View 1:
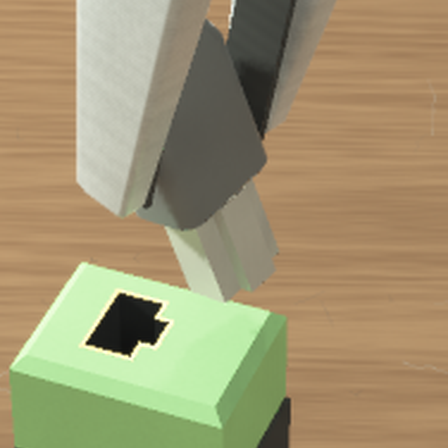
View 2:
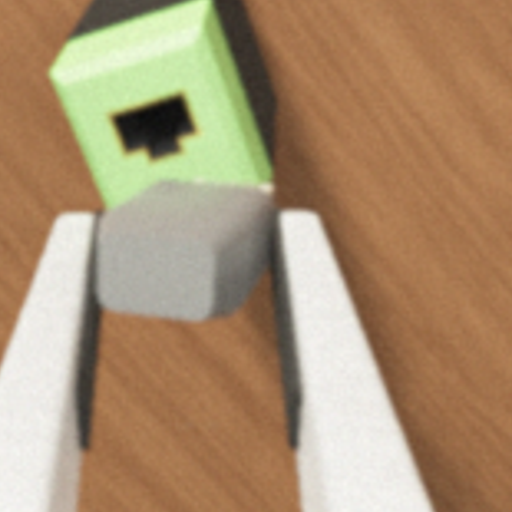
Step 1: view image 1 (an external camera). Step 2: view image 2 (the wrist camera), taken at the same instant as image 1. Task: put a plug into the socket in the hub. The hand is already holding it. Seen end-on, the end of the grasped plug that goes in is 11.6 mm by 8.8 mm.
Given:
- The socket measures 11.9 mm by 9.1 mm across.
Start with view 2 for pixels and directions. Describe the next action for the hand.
Swing the plug's rear end 12° to the right and 13° away from the viewer, pivoting on its tip. Turn it 20° anticlockwise, as seen from its rear end. Move the plug 14.0 mm to the left and 7.0 mm toward the viewer. Then slide it straight in.
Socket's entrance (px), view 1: (124, 324)
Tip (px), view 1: (236, 273)
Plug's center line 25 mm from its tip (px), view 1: (180, 129)
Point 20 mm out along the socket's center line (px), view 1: (120, 211)
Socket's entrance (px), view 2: (153, 124)
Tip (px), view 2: (232, 203)
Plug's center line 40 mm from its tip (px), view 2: (159, 272)
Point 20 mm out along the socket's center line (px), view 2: (135, 180)
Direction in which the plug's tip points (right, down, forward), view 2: [0.24, -0.18, 0.95]
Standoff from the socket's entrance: 6.7 mm
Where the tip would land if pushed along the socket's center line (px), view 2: (235, 184)
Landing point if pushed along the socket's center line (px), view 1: (236, 310)
